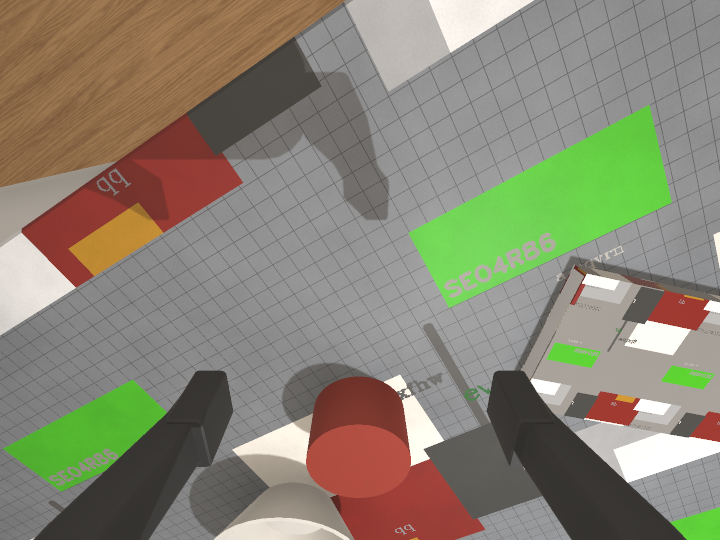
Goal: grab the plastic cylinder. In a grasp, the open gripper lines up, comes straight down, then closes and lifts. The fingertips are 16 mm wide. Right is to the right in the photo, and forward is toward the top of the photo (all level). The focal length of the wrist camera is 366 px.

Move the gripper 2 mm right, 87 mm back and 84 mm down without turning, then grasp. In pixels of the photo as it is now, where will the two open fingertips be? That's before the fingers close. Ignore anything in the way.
(294, 403) and (430, 403)

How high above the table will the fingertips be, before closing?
11 mm

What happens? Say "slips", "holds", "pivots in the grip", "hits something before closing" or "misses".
holds

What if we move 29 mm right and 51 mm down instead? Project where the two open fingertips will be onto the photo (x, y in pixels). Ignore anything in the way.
(328, 314) and (516, 314)

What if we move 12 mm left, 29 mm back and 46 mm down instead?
(245, 370) and (425, 370)

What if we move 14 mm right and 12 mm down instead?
(277, 368) and (515, 368)

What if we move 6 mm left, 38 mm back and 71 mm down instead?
(269, 355) and (427, 355)
